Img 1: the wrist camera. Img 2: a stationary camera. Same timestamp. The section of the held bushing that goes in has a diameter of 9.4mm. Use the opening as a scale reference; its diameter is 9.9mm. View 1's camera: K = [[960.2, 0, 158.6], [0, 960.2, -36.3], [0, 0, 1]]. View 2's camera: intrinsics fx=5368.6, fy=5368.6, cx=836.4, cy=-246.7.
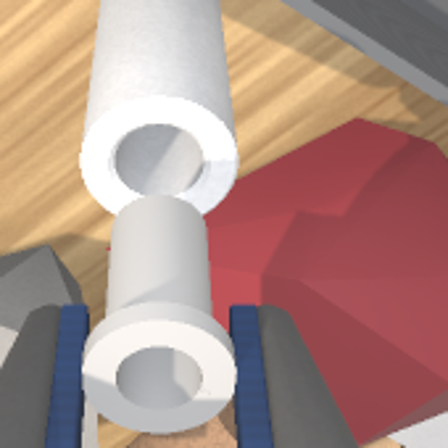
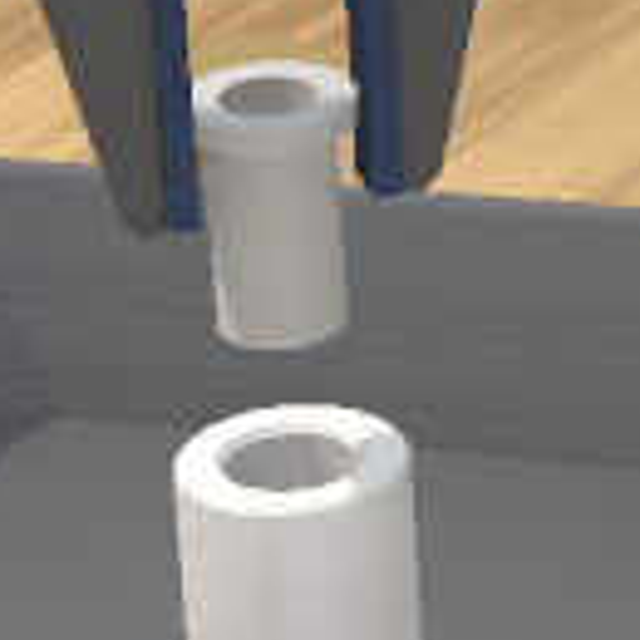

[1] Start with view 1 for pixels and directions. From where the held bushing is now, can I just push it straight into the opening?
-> Yes. It's lined up and straight, so guide it straight in.
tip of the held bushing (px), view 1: (159, 232)
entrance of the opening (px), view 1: (159, 165)
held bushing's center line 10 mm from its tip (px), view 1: (159, 308)
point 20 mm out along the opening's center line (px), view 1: (158, 301)
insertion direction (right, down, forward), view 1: [0.00, -0.42, 0.91]
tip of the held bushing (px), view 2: (282, 321)
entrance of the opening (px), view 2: (291, 455)
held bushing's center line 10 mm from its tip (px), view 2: (274, 195)
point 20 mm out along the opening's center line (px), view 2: (274, 206)
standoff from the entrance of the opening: 1.08 cm
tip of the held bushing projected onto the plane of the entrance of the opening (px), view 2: (291, 455)
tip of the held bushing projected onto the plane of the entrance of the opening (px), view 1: (159, 165)
